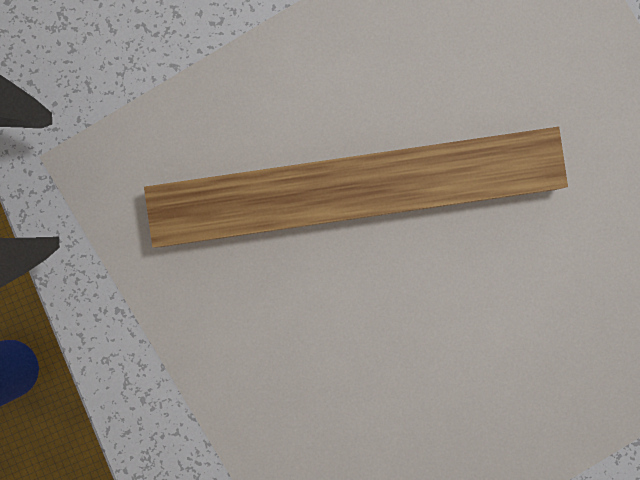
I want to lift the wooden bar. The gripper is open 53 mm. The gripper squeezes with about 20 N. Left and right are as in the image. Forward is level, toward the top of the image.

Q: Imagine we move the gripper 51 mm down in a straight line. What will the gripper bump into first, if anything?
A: The table
